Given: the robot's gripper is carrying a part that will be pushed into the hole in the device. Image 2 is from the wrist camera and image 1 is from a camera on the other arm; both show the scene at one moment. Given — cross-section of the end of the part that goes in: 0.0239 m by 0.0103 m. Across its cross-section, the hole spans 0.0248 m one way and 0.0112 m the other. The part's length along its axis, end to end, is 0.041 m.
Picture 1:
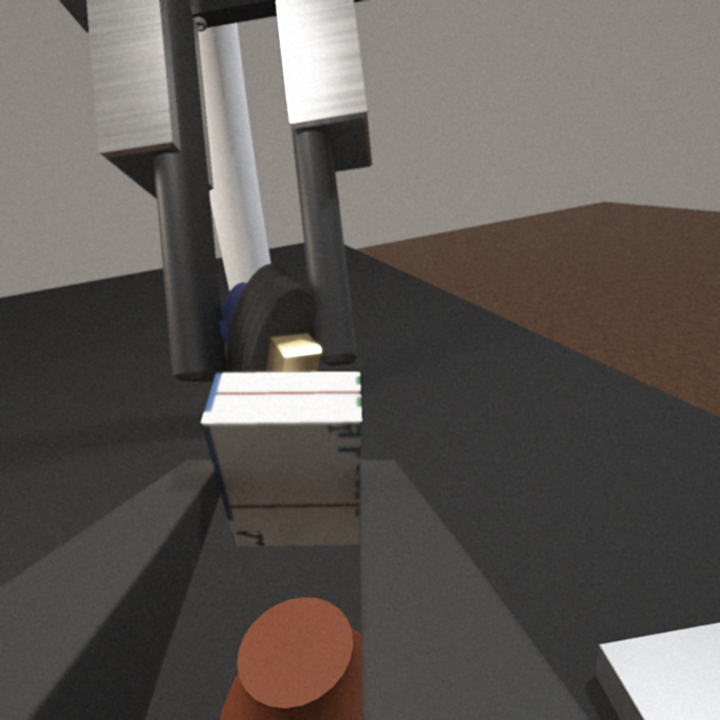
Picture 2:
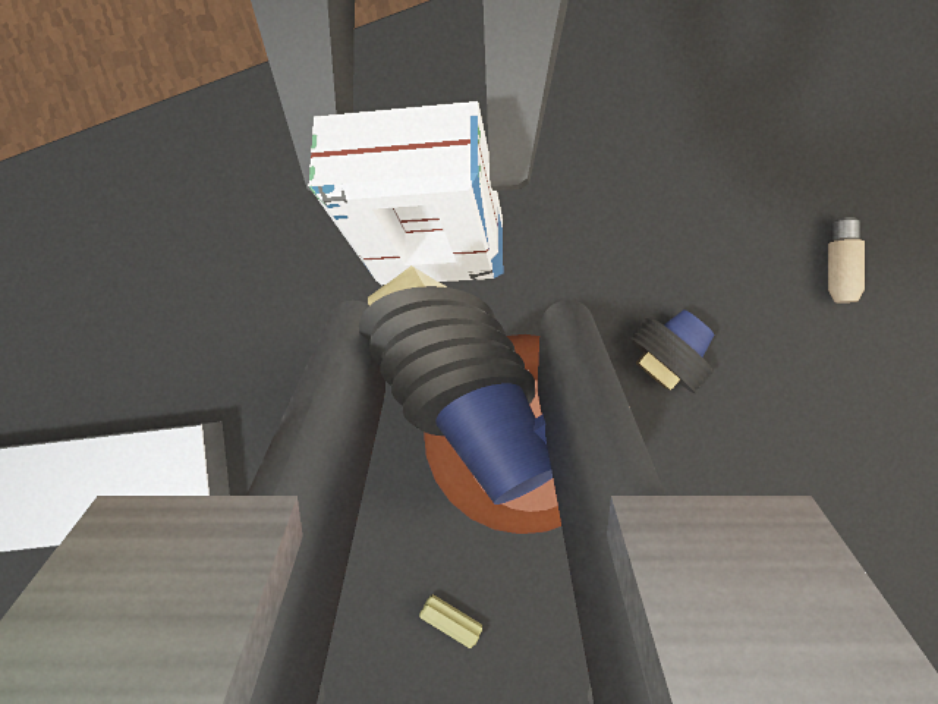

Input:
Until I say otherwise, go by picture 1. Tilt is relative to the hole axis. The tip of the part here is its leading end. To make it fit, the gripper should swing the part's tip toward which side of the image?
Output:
Left
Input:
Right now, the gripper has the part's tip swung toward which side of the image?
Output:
Right
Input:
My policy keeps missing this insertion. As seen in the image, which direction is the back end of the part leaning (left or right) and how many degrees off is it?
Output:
Left, 29 degrees
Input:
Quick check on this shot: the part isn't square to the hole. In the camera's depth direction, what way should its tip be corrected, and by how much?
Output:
Away from the camera, 6°
